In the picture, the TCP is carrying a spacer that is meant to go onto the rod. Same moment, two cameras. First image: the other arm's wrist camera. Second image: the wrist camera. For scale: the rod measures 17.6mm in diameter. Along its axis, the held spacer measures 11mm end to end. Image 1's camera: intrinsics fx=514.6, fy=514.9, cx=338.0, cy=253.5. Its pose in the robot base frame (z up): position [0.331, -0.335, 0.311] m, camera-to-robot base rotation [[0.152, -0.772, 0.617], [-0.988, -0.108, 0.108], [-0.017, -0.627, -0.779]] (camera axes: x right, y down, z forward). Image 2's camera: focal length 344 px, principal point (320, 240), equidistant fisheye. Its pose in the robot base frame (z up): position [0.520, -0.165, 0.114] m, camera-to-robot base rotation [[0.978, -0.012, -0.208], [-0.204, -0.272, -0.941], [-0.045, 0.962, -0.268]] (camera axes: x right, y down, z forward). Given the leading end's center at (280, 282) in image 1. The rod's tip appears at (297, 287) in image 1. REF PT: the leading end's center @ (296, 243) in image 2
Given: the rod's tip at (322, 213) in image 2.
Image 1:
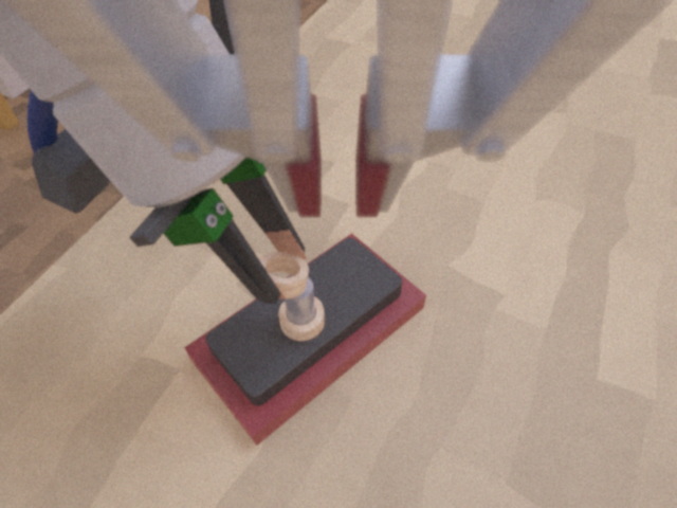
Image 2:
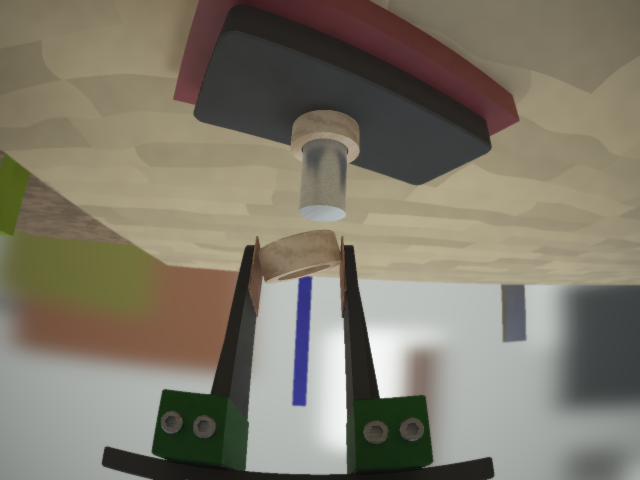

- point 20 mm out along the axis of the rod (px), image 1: (295, 265)
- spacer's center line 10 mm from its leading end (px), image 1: (282, 268)
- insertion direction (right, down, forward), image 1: [0.02, 0.63, 0.78]
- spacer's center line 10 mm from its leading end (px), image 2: (303, 270)
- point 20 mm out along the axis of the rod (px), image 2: (319, 267)
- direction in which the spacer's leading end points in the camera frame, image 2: [-0.27, -0.94, 0.19]
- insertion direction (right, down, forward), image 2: [0.05, -0.96, 0.27]
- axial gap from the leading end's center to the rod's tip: 13.0 mm
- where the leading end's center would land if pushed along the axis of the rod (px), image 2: (298, 207)
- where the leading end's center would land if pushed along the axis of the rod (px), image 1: (283, 296)
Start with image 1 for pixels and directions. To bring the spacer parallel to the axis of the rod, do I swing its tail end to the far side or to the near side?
near side
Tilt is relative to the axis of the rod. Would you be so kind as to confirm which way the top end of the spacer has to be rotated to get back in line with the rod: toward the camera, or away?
Toward
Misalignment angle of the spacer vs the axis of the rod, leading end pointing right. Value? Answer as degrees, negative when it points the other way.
-13
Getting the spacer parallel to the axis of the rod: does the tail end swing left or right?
left
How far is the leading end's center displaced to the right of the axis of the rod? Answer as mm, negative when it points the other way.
-8.9
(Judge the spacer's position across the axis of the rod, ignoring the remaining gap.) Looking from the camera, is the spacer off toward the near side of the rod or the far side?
Near side
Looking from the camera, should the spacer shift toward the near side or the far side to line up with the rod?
Far side
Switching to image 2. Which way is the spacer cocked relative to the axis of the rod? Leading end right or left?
left
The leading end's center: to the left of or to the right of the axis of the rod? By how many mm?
8.7 mm left
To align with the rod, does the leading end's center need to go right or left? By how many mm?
8.7 mm right
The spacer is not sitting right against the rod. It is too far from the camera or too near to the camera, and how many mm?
Too near to the camera, by 4.9 mm.
